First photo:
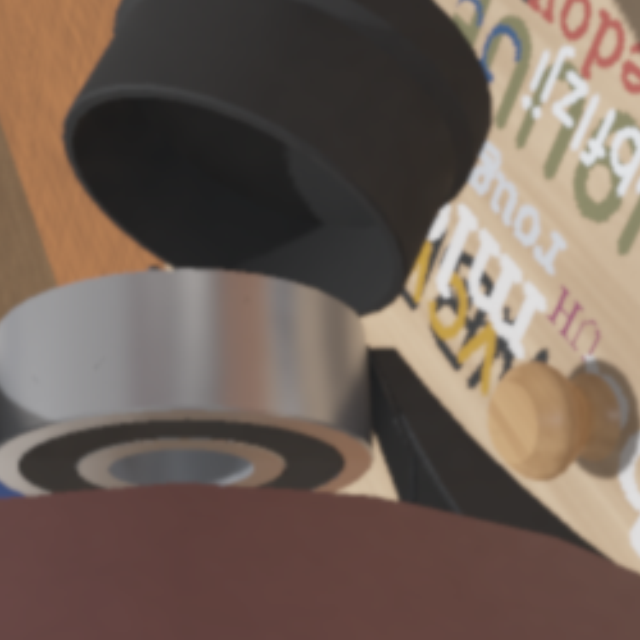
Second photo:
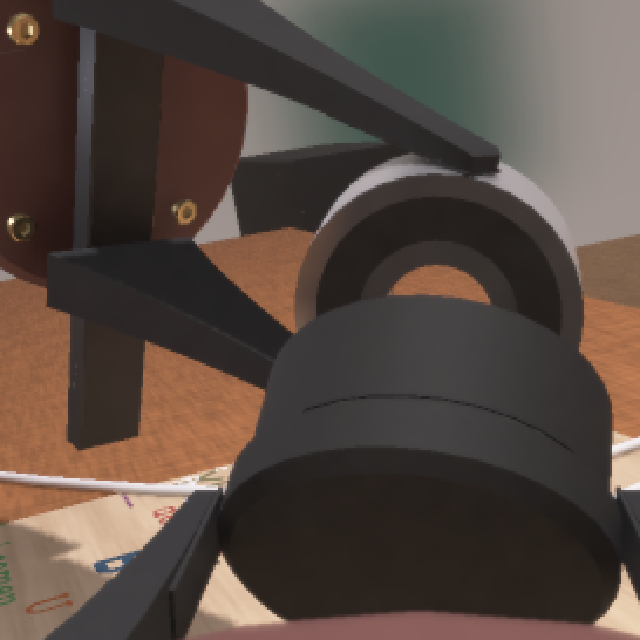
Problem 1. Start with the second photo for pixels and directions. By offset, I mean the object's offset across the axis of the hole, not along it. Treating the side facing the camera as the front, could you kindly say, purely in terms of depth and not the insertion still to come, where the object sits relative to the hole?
Behind it

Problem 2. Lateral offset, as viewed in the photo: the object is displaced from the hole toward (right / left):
Left

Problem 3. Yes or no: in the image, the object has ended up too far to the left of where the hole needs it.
Yes

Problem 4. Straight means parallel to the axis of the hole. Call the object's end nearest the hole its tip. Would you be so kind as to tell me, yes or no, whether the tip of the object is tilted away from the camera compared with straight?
No

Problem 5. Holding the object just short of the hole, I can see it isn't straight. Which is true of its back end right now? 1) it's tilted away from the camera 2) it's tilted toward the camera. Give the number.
1

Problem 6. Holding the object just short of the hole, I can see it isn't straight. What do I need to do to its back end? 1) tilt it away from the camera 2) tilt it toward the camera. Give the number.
2
